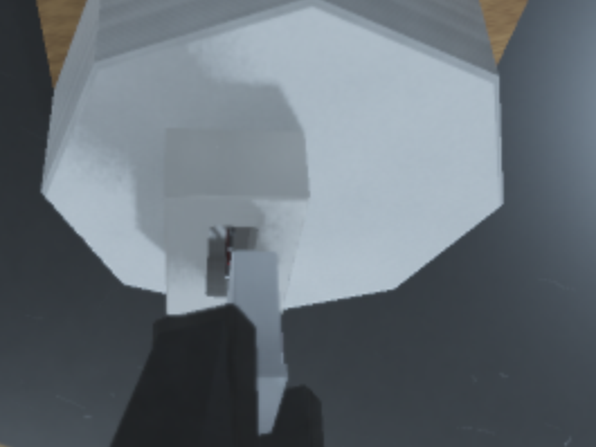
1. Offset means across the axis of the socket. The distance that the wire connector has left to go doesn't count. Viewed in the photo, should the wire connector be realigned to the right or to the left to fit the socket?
Left
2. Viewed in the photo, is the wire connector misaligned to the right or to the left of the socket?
Right
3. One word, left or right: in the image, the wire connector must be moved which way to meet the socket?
left
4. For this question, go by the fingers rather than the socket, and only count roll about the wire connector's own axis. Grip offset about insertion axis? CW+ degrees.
+28°
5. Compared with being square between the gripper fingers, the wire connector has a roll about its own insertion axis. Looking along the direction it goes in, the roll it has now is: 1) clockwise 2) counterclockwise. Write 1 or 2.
1
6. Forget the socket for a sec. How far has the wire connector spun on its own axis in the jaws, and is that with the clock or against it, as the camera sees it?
28 degrees with the clock
